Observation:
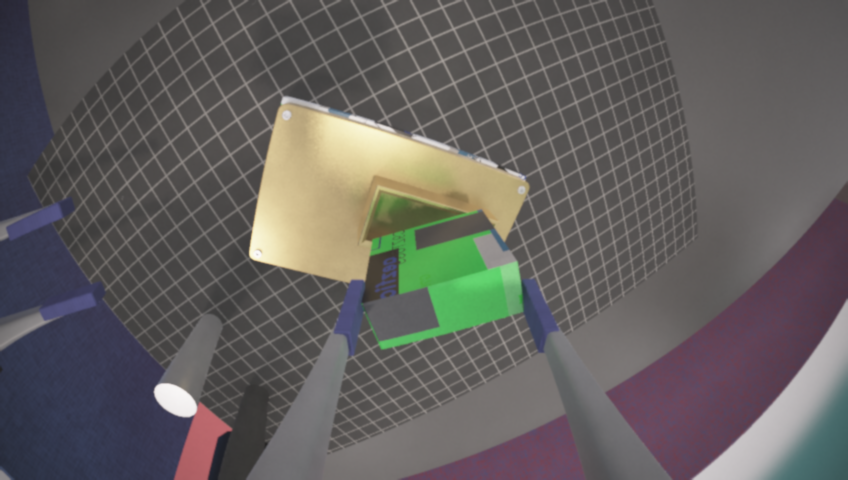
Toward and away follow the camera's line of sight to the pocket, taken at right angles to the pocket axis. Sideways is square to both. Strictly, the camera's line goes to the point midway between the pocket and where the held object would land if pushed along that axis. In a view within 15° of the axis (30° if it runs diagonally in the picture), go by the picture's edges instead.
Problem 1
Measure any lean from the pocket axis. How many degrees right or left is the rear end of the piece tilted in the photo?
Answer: 4.5° left.

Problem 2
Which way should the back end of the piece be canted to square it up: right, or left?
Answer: It should be canted right.

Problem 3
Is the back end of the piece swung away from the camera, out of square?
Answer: No

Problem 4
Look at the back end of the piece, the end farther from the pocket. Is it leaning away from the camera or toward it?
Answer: Toward it

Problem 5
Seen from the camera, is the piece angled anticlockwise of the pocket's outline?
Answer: Yes

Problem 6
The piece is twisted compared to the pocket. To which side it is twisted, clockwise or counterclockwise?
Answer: Counterclockwise

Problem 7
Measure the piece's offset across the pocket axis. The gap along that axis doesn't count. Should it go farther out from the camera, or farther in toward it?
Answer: Farther in toward the camera, 3.0 mm.

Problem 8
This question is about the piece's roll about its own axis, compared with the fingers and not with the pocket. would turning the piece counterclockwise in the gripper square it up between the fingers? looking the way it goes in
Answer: no

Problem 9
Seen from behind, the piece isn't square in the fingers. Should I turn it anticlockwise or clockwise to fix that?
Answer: clockwise

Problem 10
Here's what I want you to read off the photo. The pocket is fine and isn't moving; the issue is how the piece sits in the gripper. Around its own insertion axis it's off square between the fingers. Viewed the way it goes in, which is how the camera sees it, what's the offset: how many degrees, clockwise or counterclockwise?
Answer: 15.4 degrees counterclockwise
